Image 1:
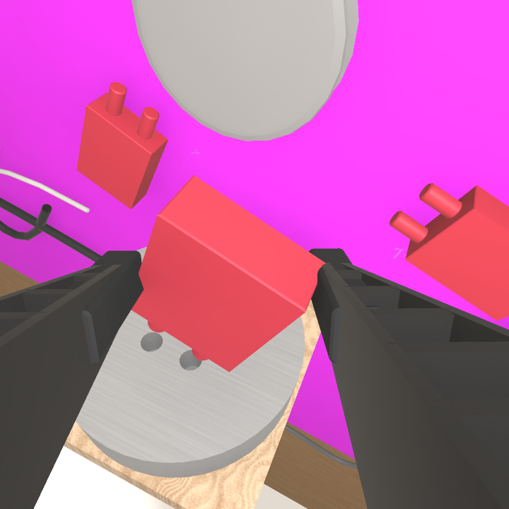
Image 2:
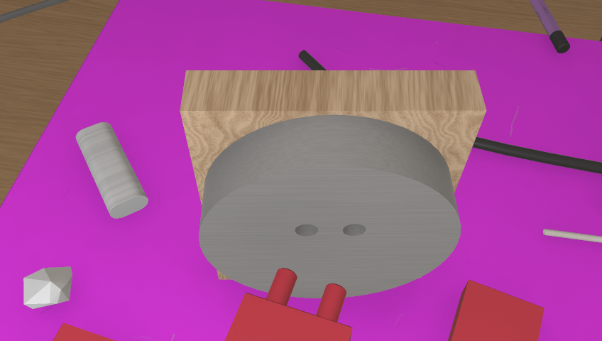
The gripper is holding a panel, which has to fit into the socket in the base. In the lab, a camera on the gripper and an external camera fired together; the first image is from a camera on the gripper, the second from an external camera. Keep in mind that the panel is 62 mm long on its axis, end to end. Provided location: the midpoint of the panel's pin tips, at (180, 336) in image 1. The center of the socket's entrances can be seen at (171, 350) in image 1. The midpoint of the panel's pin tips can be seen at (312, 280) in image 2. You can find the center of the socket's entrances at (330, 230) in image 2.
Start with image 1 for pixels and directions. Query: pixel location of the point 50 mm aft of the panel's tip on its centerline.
(229, 266)
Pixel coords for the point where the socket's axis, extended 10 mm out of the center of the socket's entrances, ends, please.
(168, 338)
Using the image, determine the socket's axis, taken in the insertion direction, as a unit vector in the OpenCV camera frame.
[-0.08, 0.65, 0.76]
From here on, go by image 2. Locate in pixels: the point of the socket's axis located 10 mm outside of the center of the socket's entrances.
(331, 254)
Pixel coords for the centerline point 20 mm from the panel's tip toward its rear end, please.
(292, 335)
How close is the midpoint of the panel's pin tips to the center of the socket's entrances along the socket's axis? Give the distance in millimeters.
21 mm
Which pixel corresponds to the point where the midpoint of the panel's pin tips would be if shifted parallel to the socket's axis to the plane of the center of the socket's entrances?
(310, 226)
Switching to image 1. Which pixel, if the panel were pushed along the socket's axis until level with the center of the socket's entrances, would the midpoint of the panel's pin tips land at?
(183, 364)
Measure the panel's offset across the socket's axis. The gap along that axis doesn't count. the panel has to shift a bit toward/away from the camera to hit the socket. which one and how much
away, 7 mm
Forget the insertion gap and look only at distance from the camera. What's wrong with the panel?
Too close to the camera.
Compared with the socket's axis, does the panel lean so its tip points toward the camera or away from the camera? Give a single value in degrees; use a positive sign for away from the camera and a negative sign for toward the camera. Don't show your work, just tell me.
12.8
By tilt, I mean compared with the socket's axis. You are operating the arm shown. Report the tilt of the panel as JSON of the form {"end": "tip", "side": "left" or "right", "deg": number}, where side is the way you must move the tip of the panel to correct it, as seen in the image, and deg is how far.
{"end": "tip", "side": "right", "deg": 15.1}
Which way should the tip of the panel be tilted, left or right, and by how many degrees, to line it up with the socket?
Right, 15.1 degrees
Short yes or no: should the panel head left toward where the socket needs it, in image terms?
Yes
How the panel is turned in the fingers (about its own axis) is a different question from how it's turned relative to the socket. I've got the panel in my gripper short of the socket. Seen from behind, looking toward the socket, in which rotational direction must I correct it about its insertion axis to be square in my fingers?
Counter-clockwise
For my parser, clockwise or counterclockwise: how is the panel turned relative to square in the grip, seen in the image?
clockwise
